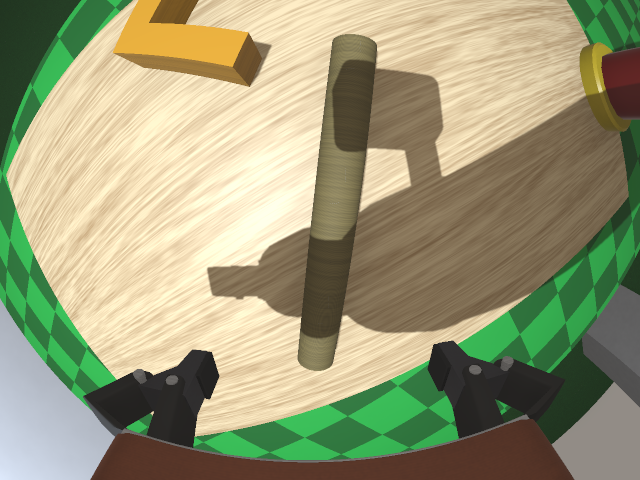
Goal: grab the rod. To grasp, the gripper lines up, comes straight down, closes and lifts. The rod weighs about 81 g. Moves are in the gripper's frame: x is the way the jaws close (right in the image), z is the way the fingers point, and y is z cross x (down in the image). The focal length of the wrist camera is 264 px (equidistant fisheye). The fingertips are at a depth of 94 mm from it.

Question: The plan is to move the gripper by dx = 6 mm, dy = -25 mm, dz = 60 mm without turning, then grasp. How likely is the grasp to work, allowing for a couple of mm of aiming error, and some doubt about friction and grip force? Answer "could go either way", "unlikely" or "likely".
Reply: could go either way

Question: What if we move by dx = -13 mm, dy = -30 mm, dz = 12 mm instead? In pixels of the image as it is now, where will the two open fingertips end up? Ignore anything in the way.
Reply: (183, 285) and (399, 280)

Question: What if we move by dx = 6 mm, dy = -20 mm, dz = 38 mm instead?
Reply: (244, 281) and (419, 275)
